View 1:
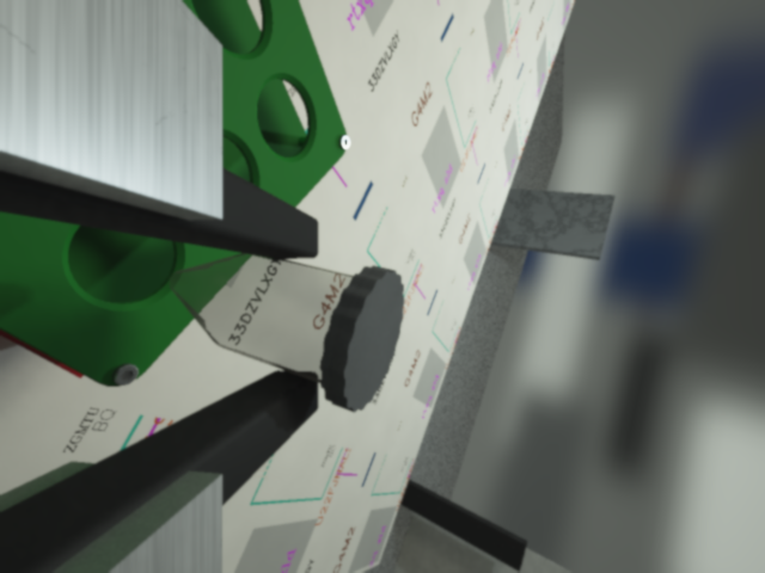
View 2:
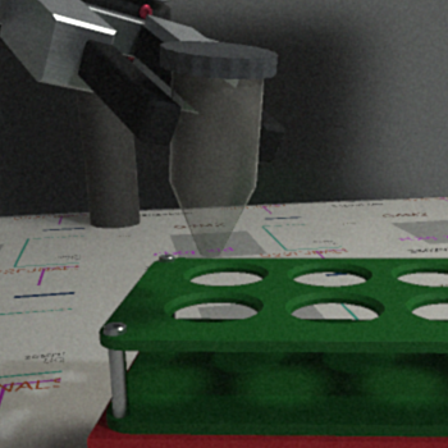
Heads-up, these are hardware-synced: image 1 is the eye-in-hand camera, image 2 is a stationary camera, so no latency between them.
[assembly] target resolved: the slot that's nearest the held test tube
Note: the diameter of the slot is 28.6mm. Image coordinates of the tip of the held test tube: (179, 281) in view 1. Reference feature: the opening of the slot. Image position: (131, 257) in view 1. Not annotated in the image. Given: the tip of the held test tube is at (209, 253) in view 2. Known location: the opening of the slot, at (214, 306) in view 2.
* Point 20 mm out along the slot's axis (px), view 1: (170, 269)
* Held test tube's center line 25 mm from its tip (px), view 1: (252, 303)
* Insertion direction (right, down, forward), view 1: [-0.84, -0.20, 0.50]
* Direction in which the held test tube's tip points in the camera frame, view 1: [-0.92, -0.22, 0.34]
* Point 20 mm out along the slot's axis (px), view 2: (212, 245)
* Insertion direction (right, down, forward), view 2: [0.00, 0.95, 0.30]
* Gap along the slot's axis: 19 mm
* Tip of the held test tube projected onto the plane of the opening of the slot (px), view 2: (211, 311)
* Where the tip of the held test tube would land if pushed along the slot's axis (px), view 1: (143, 269)
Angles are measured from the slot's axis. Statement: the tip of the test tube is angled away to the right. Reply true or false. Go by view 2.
false
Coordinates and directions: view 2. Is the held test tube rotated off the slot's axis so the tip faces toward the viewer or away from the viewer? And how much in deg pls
9 deg away
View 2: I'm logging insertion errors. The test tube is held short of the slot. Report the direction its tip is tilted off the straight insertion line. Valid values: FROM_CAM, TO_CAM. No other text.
FROM_CAM
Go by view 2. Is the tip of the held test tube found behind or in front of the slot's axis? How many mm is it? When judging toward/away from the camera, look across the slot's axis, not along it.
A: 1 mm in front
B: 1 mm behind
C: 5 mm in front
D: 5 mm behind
C
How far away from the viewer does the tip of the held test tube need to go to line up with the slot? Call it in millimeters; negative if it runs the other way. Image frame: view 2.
5
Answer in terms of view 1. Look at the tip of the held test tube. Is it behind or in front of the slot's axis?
Behind
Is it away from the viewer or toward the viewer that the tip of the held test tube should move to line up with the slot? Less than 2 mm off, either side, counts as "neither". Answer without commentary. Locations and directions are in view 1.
Toward
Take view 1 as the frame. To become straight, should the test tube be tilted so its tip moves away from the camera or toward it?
It should be tilted so its tip moves away from the camera.
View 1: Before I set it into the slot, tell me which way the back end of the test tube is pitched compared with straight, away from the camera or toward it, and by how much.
Away from the camera by 10°
